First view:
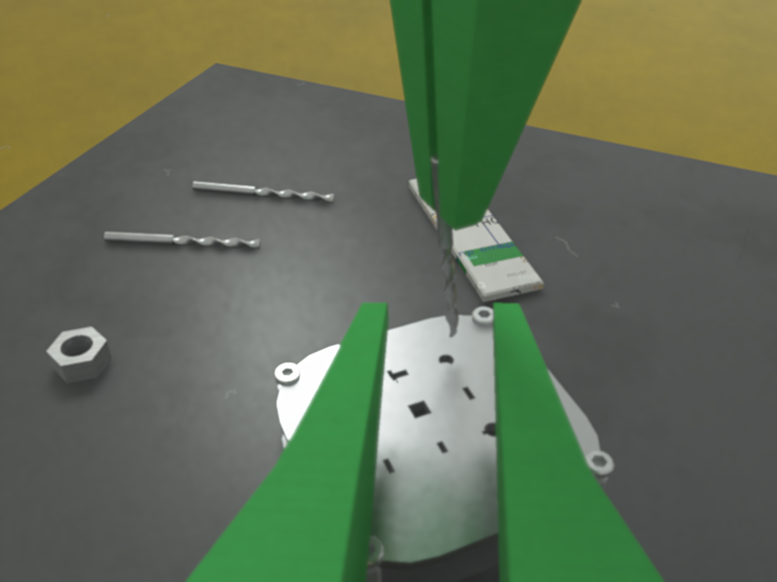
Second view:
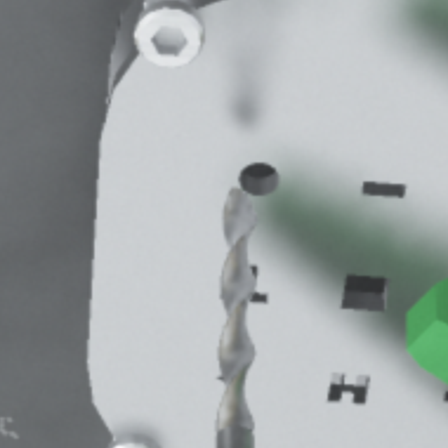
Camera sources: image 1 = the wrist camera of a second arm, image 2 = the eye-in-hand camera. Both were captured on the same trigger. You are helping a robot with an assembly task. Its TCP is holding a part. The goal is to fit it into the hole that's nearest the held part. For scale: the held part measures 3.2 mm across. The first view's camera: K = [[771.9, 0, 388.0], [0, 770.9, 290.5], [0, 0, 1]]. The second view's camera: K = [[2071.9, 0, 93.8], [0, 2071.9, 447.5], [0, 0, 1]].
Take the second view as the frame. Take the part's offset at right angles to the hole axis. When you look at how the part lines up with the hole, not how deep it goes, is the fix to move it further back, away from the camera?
Yes
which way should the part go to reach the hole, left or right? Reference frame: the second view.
right
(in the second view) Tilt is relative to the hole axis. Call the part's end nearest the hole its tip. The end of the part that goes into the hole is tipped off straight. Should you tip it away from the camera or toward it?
away
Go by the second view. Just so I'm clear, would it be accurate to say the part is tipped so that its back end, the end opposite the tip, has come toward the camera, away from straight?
No
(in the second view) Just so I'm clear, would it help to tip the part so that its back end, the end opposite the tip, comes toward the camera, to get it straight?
Yes
